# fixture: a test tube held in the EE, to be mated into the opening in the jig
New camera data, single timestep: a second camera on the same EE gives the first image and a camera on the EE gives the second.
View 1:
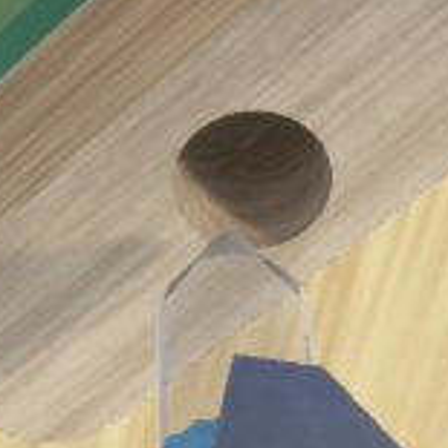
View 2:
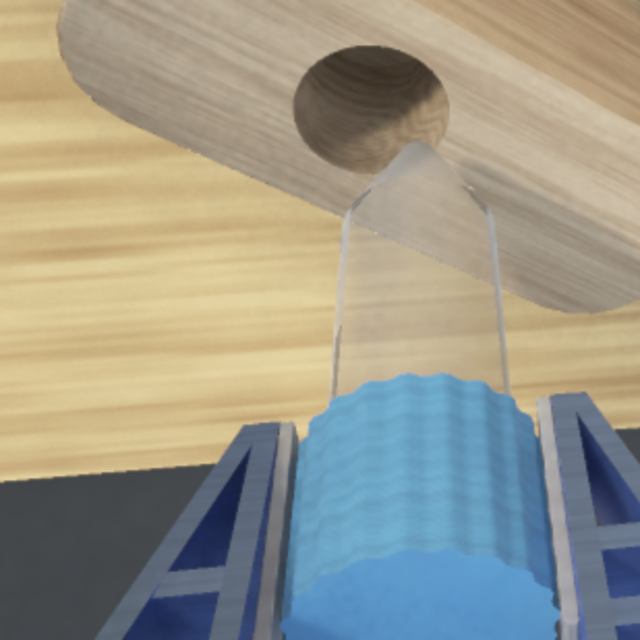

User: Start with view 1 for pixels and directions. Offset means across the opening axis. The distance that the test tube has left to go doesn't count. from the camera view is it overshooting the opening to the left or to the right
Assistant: to the left
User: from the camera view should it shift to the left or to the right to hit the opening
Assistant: to the right
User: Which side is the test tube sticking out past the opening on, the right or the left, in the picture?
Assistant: left
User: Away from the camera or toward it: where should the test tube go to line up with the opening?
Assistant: Toward it
